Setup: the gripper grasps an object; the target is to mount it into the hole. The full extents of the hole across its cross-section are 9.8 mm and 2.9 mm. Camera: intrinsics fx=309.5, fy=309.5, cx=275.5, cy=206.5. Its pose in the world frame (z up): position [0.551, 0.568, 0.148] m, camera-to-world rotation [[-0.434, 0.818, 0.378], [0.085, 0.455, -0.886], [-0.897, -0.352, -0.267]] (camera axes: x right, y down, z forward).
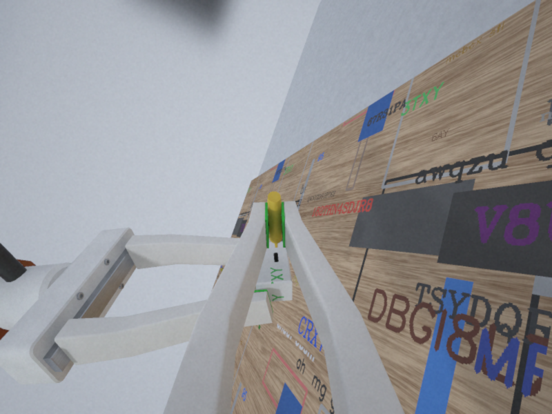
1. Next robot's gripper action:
It's lined up and straight, so guide it straight in.
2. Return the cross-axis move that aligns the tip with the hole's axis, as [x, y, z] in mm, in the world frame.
[0.1, 0.0, 0.2]
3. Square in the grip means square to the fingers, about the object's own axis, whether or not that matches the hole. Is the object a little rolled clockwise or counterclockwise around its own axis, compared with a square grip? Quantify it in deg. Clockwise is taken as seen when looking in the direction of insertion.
Hard to tell from this view: probably between 9.0° clockwise and 19.0° counterclockwise. I'd look again from closer, or from another side.
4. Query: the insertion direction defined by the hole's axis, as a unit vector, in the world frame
[0.88, -0.05, -0.47]
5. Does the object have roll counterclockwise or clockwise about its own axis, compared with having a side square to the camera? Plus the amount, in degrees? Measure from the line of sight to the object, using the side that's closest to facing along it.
Unclear from this view: somewhere between 13.0° clockwise and 16.0° counterclockwise. I'd look again from closer, or from another side.
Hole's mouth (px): (276, 257)
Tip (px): (275, 243)
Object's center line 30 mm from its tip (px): (274, 203)
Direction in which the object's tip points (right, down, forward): [0.03, 0.86, 0.51]
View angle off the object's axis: 52.7°
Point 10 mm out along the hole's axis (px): (275, 245)
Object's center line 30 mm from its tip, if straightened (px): (274, 203)
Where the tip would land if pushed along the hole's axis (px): (276, 257)
